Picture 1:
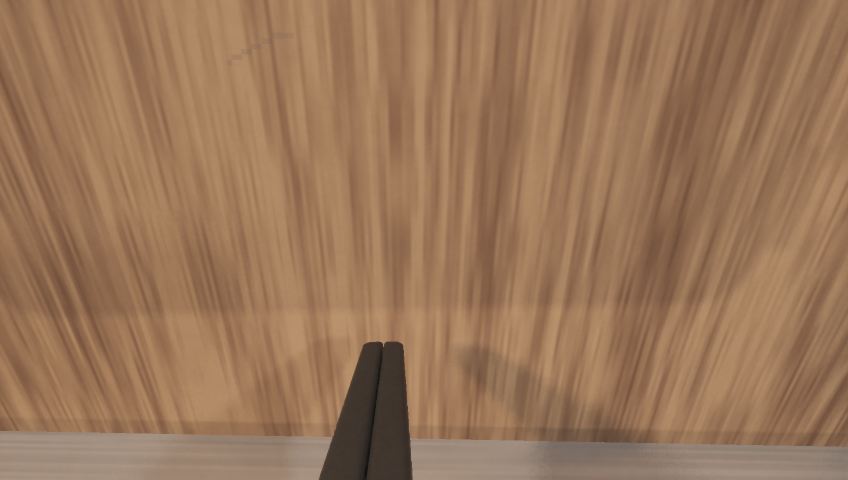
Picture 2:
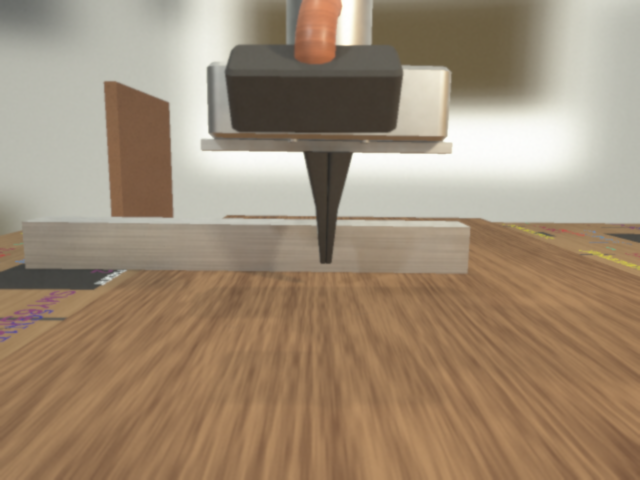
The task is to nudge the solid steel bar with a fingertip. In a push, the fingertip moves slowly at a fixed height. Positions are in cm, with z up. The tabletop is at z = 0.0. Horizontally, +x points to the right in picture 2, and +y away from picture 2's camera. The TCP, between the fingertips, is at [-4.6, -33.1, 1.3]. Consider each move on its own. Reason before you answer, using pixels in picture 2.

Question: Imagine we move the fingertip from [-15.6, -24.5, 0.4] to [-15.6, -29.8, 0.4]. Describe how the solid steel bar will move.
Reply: Center of mass: [249, 243]
Path: [166, 248] to [138, 264]
Looking along the push, its line passes 6.3 cm right of the center of mass.
Pushing on the right turns it counterclockwise.
Answer: It slides, and turns counterclockwise by about 15° (seen from above).

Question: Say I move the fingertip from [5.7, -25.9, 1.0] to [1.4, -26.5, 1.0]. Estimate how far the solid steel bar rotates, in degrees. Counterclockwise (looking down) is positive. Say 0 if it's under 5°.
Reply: Center of mass: [249, 243]
Path: [479, 247] to [416, 247]
Looking along the push, its line passes 0.1 cm left of the center of mass.
That leaves almost no lever to turn it.
Answer: 0

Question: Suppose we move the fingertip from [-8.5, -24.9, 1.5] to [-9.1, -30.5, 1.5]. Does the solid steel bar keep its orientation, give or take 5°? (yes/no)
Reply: Center of mass: [249, 243]
Path: [267, 235] to [247, 250]
Looking along the push, its line passes 0.5 cm left of the center of mass.
Pushing on the left turns it clockwise.
Answer: no

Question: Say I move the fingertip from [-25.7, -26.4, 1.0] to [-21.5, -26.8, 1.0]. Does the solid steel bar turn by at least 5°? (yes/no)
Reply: Center of mass: [249, 243]
Path: [3, 242] to [64, 244]
The line of the push goes through the center of mass.
That leaves almost no lever to turn it.
Answer: no

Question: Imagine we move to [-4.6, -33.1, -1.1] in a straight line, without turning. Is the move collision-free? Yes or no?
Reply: Path of the gripper's tip: [325, 263] to [324, 307]
Height above the table: 1.3 cm to -1.1 cm
After 1.4 cm, a finger hits the table at [324, 289].
Answer: No
